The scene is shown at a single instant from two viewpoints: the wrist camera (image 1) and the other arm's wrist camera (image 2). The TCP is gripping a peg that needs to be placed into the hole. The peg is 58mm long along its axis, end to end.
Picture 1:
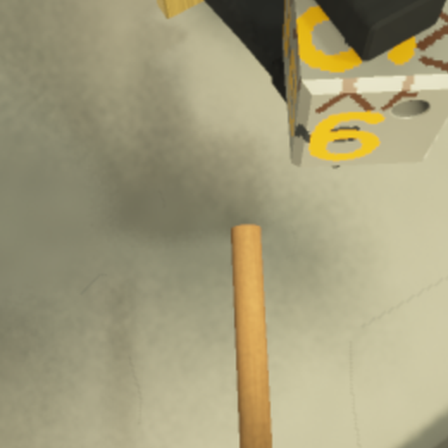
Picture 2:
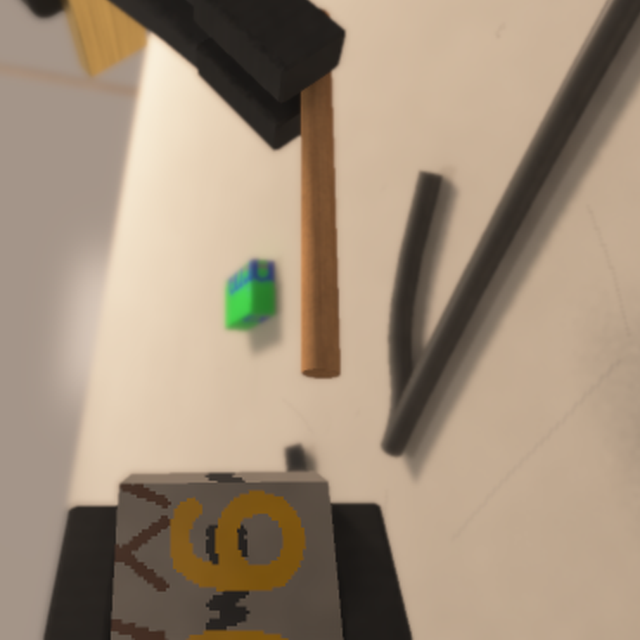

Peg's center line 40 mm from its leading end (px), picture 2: (317, 107)
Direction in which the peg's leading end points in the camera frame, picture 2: [-0.07, 0.88, -0.47]
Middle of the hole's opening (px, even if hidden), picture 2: (179, 483)

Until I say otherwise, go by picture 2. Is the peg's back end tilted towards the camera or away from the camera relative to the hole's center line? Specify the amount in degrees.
0 degrees

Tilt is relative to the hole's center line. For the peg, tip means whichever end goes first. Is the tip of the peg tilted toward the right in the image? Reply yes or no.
no

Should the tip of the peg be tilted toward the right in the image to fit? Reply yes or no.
yes

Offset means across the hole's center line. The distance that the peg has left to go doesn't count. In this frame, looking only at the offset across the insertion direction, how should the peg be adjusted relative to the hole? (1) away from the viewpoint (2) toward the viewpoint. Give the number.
1

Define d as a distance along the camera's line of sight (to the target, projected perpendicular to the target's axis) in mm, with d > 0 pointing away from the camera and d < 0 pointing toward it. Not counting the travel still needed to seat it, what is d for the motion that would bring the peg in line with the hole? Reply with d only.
22.4
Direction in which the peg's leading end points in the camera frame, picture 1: [-0.04, -0.96, 0.28]

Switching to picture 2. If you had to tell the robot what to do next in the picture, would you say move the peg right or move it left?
I'd say move it left.

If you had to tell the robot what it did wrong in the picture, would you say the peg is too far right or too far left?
I'd say it's too far right.
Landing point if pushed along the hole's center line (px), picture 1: (243, 170)
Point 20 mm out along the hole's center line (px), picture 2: (180, 348)
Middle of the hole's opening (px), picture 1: (410, 109)
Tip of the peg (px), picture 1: (245, 228)
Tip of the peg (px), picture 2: (321, 373)
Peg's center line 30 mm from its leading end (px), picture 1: (255, 430)
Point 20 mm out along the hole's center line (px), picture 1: (431, 251)
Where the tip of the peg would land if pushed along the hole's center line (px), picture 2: (329, 461)
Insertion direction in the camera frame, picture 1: [-0.04, -0.93, 0.35]
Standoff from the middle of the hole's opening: 9.9 mm

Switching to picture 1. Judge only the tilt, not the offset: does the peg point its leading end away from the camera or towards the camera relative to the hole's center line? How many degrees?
Towards, 5 degrees

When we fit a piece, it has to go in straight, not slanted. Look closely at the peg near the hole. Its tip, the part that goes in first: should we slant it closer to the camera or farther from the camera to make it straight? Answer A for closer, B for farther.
B
